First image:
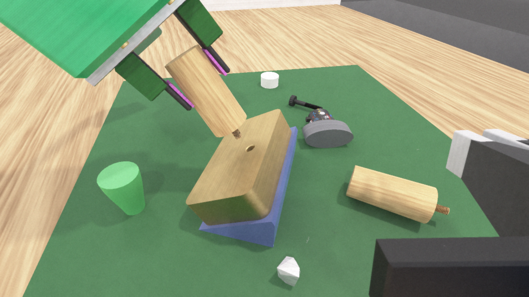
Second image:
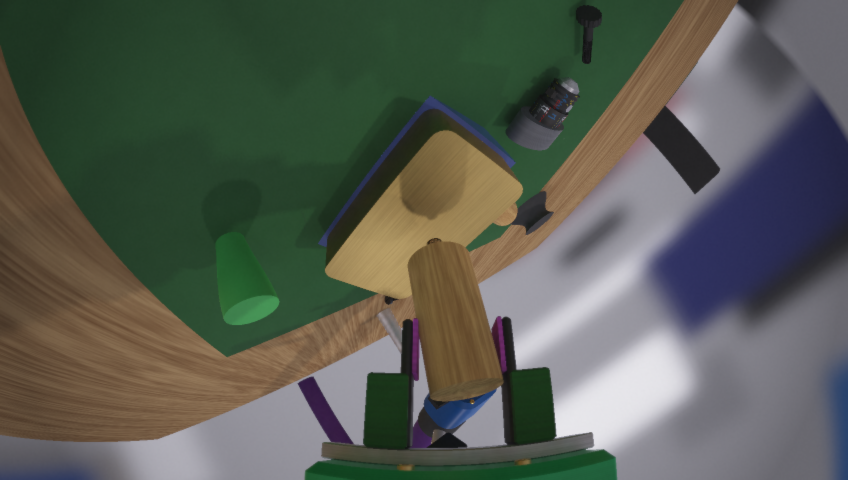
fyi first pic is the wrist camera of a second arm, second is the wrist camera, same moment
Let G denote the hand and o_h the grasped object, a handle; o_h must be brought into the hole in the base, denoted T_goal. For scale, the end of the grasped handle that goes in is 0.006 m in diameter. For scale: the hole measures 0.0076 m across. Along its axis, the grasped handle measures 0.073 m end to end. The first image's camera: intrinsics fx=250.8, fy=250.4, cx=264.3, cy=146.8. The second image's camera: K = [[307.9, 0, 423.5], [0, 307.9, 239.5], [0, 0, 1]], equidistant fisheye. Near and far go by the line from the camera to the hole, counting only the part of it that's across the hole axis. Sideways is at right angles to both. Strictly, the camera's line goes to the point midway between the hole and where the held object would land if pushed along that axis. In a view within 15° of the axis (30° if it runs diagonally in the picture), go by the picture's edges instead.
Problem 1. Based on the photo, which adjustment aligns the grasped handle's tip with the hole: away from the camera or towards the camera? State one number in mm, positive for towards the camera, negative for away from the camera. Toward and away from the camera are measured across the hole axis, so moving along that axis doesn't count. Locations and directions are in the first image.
10
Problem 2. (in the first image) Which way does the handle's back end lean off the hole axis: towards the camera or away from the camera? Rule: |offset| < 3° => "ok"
ok
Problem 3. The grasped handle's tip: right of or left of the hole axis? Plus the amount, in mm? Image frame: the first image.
Left, 2 mm
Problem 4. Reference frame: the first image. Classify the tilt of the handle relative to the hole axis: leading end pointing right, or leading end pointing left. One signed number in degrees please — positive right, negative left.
1
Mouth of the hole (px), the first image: x=250, y=148
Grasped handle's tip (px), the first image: x=239, y=137
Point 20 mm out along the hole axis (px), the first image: x=237, y=128
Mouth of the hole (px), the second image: x=434, y=243
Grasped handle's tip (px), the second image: x=434, y=243
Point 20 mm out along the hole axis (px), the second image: x=442, y=273
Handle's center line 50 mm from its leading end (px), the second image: x=455, y=335
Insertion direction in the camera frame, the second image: [-0.17, -0.70, 0.69]
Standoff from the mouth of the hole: 9 mm
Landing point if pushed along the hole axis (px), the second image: x=431, y=230
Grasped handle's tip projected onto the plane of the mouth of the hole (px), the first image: x=244, y=145
